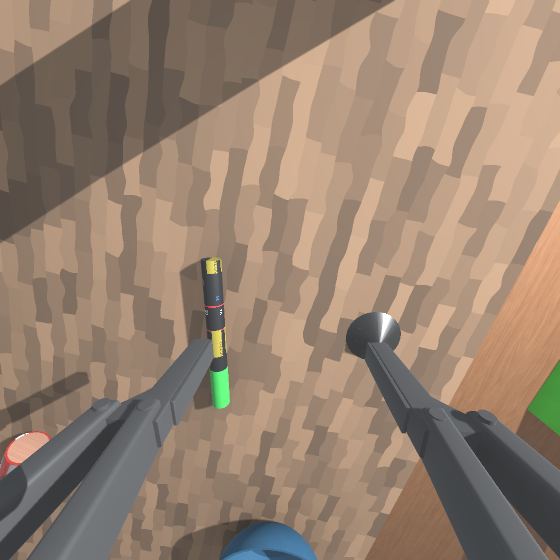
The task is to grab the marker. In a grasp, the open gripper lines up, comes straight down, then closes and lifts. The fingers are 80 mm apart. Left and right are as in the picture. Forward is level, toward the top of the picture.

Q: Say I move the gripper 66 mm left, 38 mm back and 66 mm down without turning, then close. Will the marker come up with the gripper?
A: No.

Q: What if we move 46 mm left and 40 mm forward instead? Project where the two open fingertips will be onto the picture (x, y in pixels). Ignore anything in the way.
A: (115, 275) and (277, 276)

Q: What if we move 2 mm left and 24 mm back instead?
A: (212, 386) and (356, 390)
